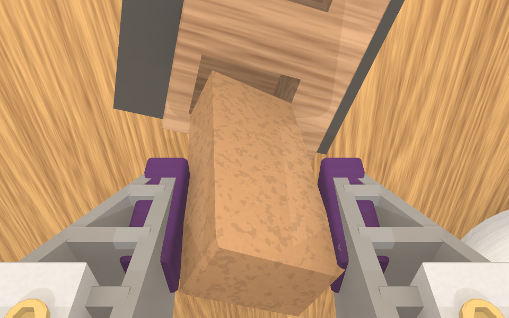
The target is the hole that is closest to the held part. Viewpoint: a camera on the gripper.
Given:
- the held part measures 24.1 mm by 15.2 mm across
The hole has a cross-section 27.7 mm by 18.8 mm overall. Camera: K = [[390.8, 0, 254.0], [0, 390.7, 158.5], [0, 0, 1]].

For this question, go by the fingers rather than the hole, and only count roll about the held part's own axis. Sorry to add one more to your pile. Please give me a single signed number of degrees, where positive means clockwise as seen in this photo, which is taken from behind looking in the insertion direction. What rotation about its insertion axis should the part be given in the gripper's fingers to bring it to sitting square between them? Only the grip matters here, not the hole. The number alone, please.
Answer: -28
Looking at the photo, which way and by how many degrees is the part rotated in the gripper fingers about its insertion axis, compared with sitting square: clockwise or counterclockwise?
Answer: clockwise, 28°
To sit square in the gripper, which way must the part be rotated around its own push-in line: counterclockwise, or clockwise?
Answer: It must be rotated counterclockwise, by 28 degrees.
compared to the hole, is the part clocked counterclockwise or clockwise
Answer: clockwise
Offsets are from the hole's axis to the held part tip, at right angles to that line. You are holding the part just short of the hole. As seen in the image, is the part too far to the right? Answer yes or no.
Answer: No
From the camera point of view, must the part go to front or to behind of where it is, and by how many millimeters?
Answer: To front, 2 mm
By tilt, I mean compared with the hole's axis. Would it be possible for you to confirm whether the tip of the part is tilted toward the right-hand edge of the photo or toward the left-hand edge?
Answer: It is tilted toward the left-hand edge.
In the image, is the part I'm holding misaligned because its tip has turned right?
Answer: No
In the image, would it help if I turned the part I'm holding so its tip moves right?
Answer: Yes
